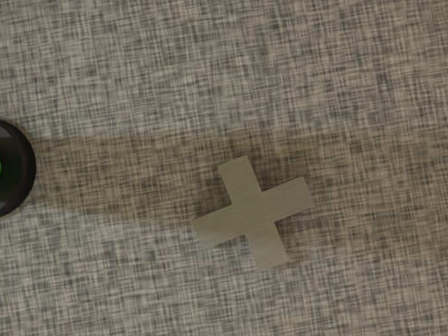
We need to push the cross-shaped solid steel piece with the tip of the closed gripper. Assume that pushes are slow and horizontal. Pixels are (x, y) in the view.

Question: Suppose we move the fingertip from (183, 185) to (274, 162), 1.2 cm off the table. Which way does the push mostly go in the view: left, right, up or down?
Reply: right

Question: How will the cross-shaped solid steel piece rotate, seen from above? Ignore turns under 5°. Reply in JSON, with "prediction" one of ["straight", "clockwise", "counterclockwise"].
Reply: {"prediction": "clockwise"}
